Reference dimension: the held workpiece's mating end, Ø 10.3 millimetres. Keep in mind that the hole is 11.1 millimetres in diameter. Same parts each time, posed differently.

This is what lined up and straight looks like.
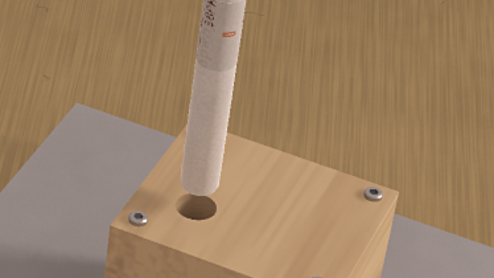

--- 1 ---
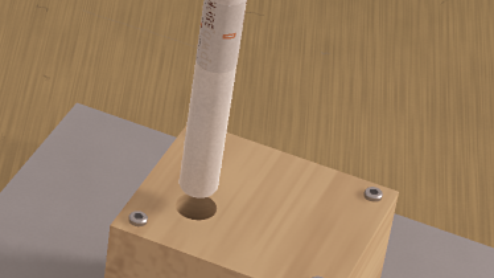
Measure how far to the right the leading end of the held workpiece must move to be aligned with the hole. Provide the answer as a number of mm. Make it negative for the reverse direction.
0.2
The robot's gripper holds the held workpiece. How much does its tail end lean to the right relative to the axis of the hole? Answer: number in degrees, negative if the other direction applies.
0
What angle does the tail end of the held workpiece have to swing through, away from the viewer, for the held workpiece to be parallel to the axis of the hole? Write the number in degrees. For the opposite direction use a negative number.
0

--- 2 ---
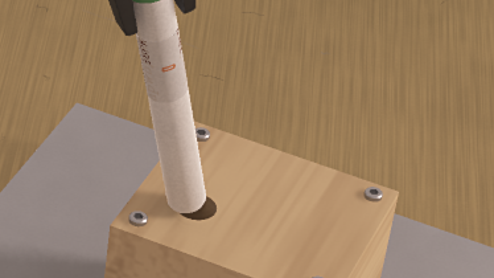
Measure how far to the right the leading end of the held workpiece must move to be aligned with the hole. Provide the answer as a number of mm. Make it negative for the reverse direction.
2.5
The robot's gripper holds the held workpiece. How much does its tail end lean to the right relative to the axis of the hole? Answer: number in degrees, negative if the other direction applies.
-12
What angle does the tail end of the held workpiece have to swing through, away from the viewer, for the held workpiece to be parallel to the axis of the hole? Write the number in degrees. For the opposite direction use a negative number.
8

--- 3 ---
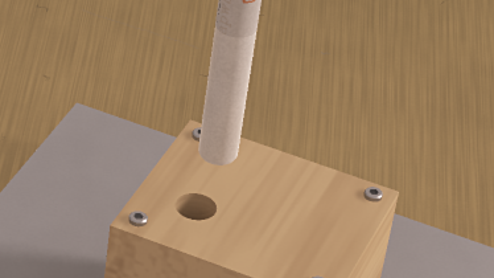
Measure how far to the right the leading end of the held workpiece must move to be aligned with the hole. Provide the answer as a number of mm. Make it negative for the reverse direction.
-3.7
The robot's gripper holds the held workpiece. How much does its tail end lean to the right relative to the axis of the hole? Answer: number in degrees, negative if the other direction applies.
0
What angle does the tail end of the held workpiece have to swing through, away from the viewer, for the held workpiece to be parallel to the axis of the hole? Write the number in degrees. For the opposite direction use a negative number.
0

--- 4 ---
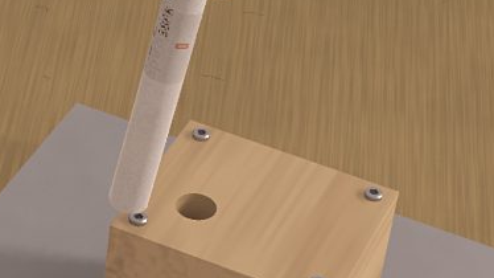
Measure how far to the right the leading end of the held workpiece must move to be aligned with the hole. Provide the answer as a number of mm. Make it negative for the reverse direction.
17.8
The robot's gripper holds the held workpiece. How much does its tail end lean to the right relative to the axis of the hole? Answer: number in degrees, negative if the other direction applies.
8
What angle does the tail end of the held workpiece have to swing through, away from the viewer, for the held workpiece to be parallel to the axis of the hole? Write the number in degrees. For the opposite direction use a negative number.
-5

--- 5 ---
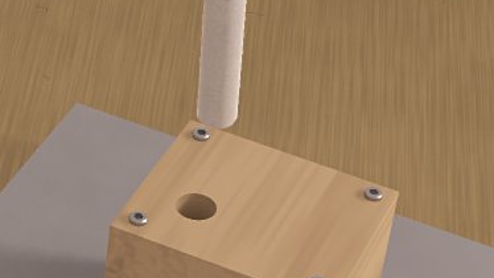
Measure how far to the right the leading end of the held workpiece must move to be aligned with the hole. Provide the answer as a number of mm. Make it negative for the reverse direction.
-2.1
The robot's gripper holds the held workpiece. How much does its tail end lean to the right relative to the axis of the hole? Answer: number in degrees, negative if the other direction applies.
-3
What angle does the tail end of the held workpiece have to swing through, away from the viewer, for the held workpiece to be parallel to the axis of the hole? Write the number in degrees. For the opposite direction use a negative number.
2

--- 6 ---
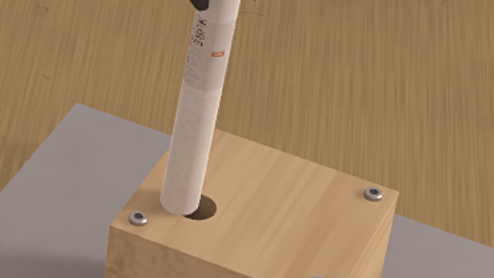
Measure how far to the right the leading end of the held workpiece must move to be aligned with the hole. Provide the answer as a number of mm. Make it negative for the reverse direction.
4.6
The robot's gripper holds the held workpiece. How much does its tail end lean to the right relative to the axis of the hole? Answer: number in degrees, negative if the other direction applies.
3
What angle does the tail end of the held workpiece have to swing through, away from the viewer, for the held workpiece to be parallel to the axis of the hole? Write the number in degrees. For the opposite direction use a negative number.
-2

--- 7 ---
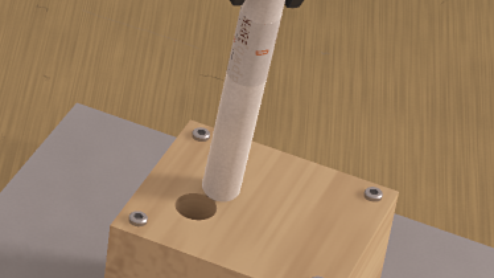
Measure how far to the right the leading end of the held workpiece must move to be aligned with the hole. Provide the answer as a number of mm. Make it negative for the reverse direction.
-5.8
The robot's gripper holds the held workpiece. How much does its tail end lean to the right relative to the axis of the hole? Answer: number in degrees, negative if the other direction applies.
3
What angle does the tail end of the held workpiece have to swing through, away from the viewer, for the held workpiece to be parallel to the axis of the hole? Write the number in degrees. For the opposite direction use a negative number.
3
